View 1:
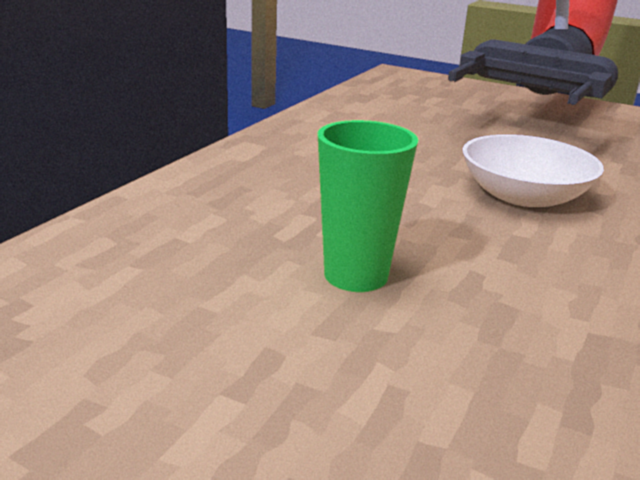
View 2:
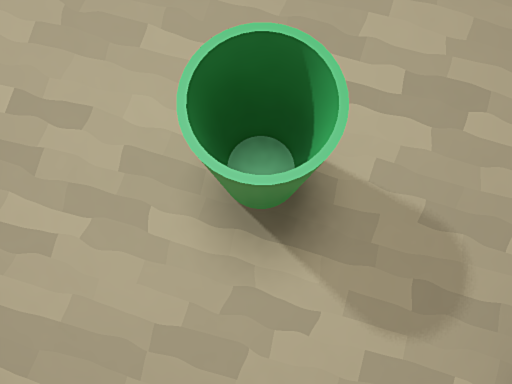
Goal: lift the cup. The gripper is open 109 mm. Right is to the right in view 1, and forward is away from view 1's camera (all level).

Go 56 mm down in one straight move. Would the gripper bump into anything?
Yes.
